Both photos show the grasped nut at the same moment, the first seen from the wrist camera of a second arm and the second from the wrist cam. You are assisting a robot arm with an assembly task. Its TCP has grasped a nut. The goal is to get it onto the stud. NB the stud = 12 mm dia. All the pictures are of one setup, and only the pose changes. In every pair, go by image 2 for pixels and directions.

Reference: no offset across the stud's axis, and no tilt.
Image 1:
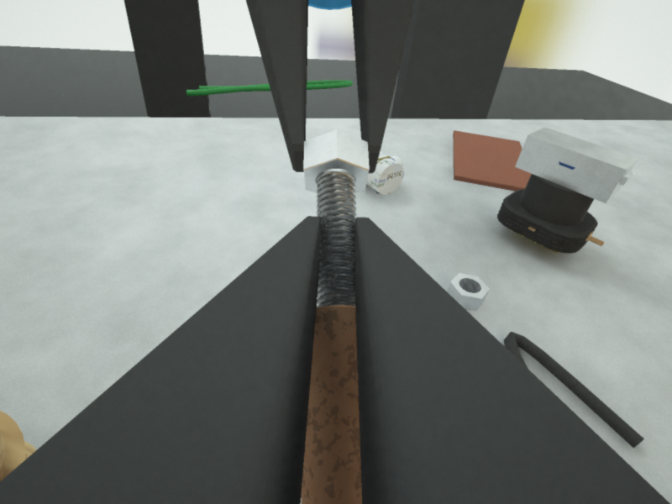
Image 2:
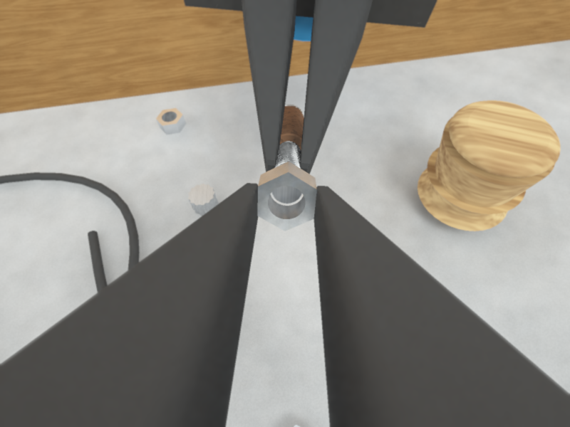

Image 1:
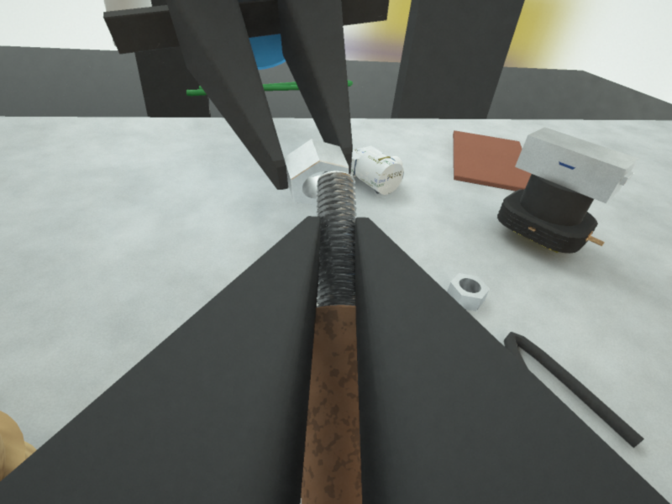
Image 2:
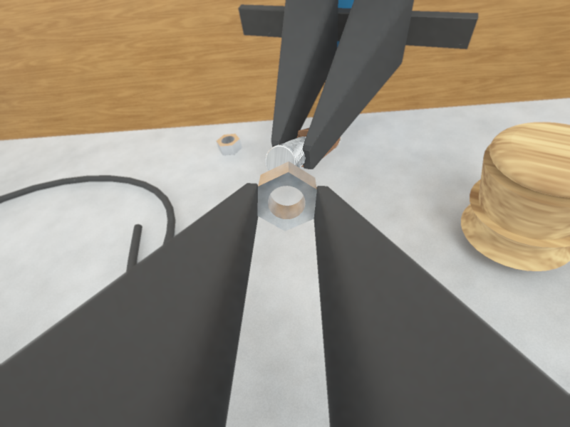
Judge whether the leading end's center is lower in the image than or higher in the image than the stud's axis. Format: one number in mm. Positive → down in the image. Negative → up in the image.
9.5

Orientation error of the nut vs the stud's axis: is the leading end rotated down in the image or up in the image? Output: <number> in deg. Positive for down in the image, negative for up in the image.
-11

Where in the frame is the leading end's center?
(287, 190)

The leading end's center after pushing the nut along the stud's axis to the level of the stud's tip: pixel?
(290, 187)

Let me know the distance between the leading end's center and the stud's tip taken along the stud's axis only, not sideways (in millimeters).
4.2

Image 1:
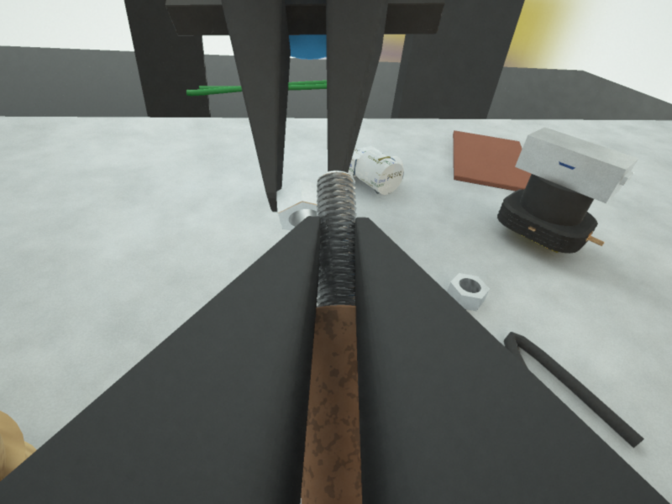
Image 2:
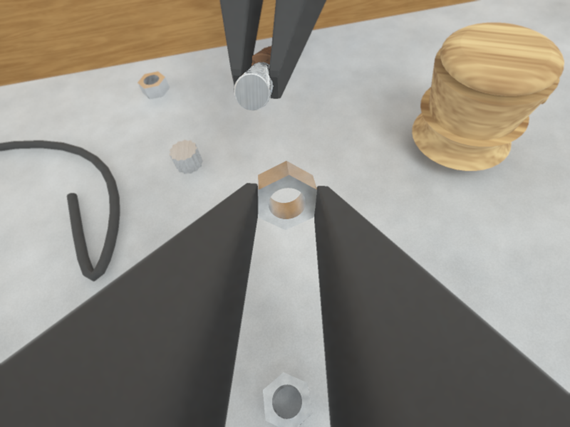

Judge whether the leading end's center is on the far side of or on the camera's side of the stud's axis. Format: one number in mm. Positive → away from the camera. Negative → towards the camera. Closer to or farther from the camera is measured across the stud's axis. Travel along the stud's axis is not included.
28.8

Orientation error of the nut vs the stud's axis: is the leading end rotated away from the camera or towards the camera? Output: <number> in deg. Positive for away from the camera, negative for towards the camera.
-5

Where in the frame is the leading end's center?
(284, 188)

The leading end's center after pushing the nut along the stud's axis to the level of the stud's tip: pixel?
(284, 183)

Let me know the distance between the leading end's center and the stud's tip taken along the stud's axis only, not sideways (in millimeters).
3.8

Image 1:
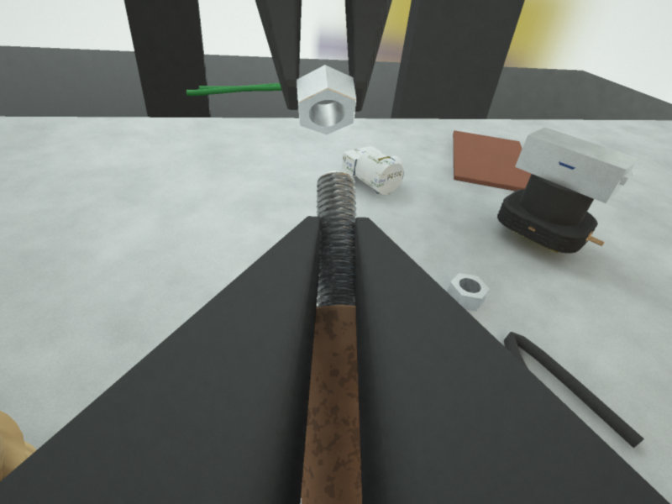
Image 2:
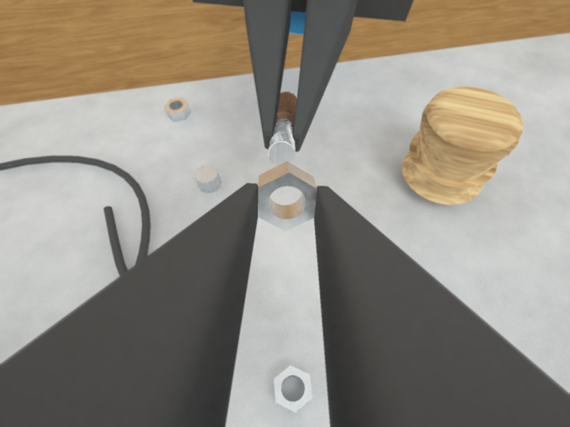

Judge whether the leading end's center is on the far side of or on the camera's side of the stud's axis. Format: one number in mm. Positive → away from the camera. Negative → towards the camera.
3.2

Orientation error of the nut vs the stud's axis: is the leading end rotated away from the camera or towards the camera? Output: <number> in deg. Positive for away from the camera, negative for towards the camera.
-1

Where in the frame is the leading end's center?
(285, 189)

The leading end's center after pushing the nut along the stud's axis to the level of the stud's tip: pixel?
(286, 161)

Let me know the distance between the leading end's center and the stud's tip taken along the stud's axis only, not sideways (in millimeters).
29.2

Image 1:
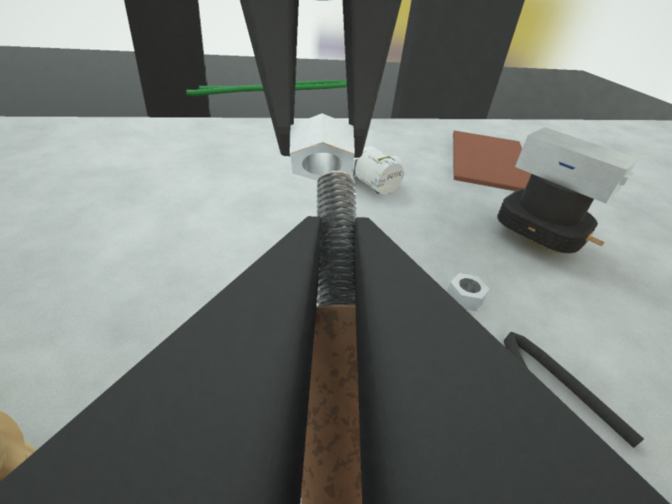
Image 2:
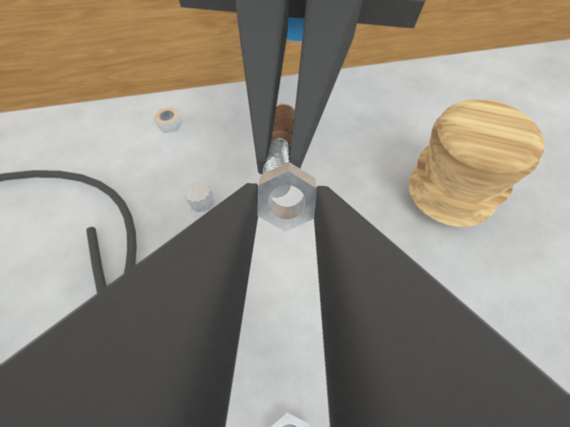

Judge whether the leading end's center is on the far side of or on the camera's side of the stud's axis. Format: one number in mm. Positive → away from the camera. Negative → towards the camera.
-0.4

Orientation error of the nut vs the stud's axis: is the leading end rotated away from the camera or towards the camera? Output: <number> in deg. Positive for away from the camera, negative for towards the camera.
3

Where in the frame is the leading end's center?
(286, 190)

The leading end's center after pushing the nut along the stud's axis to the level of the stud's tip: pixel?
(287, 184)

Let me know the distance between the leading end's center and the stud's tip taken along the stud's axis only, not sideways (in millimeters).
5.8

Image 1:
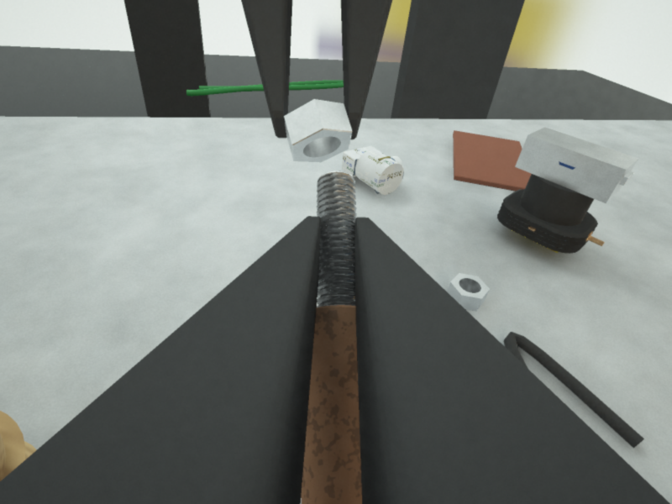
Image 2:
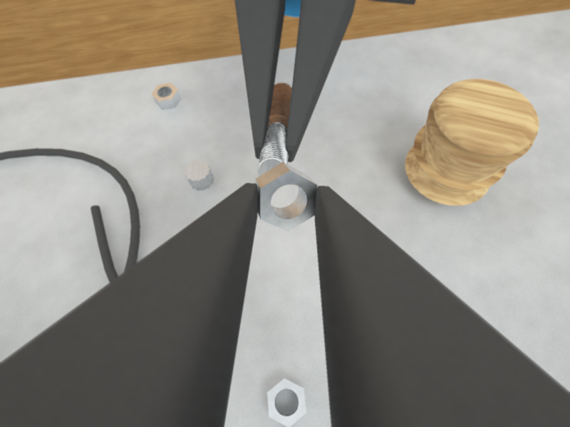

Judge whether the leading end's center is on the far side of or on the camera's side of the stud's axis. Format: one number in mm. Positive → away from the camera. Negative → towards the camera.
0.8

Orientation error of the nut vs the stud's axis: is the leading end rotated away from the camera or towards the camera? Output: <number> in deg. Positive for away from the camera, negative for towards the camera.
11

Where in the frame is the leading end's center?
(281, 191)

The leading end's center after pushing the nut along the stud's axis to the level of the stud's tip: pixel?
(282, 174)

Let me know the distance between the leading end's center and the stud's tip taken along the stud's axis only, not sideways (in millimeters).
13.3
